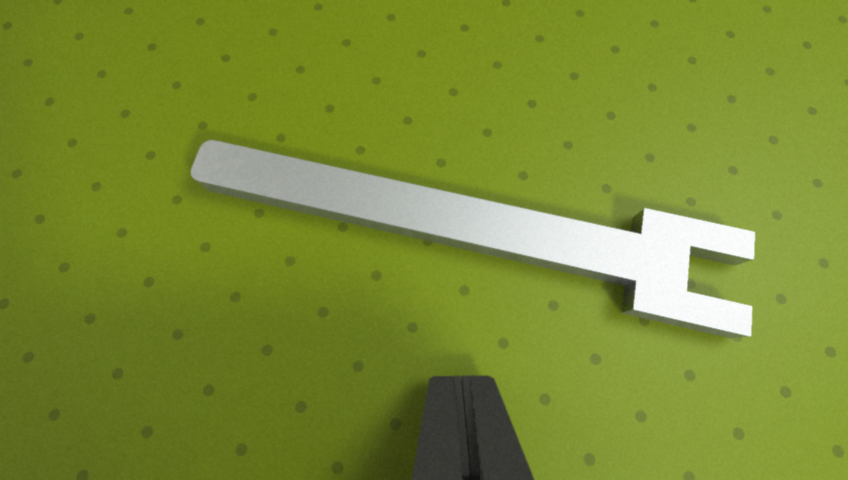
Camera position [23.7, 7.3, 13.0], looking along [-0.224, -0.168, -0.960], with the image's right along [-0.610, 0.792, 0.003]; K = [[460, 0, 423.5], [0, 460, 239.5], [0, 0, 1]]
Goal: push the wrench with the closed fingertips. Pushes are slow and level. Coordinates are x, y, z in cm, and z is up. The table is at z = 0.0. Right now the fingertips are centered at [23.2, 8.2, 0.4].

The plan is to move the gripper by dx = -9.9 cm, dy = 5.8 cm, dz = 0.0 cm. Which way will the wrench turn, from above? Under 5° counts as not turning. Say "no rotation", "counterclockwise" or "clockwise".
counterclockwise

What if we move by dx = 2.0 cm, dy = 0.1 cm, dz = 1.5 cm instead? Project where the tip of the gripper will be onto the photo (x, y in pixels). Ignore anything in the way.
[416, 463]

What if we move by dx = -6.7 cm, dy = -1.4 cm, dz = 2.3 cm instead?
[583, 123]
